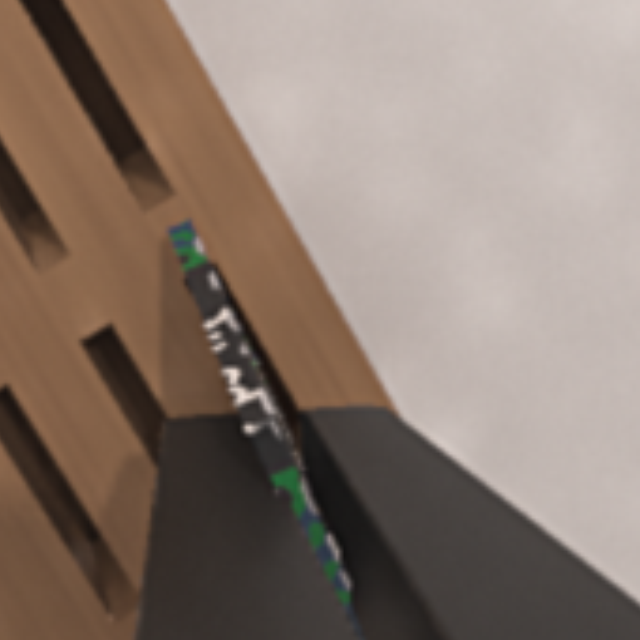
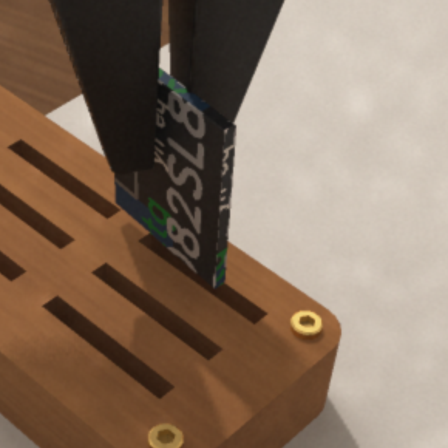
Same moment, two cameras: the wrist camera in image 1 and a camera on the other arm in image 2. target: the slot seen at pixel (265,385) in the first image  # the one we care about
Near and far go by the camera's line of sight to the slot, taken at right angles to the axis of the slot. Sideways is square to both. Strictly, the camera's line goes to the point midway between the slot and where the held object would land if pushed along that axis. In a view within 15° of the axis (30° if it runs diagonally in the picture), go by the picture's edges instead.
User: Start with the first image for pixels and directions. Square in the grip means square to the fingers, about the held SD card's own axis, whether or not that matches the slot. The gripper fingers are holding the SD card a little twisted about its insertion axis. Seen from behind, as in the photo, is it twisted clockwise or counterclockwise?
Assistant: Counterclockwise
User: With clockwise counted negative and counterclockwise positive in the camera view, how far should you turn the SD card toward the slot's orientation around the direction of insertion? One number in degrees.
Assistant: +5°
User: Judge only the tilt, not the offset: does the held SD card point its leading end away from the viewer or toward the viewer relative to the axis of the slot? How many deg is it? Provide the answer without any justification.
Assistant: toward, 1 degree
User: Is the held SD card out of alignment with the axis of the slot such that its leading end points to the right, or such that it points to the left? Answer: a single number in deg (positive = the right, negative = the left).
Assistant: 3
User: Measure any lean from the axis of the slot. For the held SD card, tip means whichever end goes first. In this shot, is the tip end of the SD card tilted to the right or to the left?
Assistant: It's tilted to the right.
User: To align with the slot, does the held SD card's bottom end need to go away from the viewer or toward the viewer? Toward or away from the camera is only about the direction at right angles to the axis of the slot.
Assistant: away
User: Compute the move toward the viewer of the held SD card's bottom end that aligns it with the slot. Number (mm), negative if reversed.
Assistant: -6.9
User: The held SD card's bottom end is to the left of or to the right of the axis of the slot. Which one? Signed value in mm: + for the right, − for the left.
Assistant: -0.5
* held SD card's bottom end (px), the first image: x=232, y=340
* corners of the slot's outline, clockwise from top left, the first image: x=182, y=280, x=214, y=261, x=345, y=486, x=314, y=505
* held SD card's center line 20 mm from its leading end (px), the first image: x=287, y=470
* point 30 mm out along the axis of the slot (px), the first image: x=377, y=580
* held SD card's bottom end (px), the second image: x=168, y=242
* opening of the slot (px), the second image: x=201, y=276
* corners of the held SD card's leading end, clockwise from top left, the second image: x=115, y=203, x=125, y=197, x=224, y=283, x=214, y=289
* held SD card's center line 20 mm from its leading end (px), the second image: x=170, y=148
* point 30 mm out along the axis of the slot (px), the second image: x=214, y=124
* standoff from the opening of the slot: 2.9 mm
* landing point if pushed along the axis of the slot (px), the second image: x=167, y=255
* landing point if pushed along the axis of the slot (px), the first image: x=224, y=326
